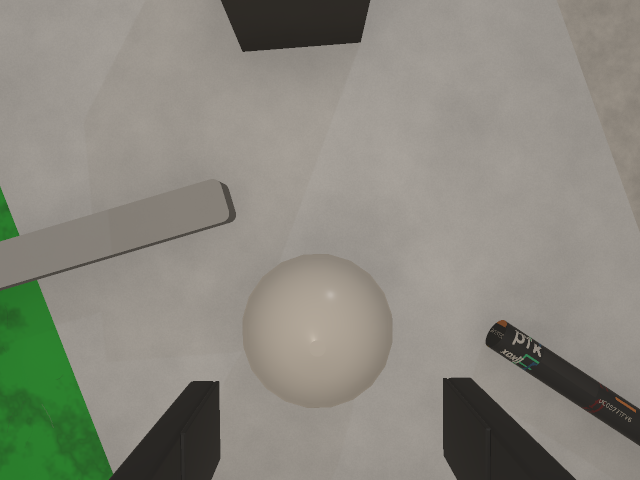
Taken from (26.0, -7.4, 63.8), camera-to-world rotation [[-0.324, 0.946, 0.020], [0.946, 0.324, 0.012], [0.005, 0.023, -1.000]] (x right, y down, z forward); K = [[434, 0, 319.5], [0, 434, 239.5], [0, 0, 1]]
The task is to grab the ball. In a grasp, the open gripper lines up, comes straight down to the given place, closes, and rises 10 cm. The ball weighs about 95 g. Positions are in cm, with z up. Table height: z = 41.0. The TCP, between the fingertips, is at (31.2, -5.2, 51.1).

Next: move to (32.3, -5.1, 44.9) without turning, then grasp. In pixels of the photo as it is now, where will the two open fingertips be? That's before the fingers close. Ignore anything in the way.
(244, 382) and (394, 380)

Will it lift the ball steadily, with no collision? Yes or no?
Yes
